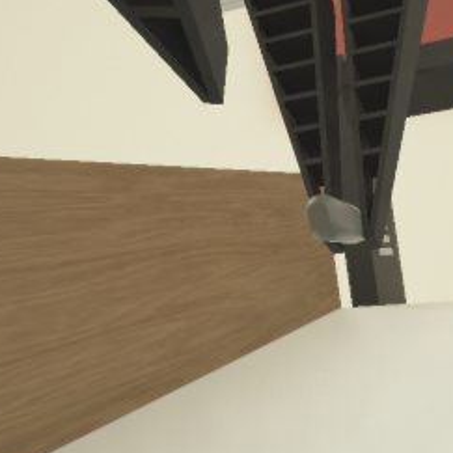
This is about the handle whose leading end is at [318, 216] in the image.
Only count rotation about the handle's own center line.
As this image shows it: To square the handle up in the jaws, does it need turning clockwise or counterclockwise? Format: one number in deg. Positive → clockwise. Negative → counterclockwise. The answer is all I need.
6
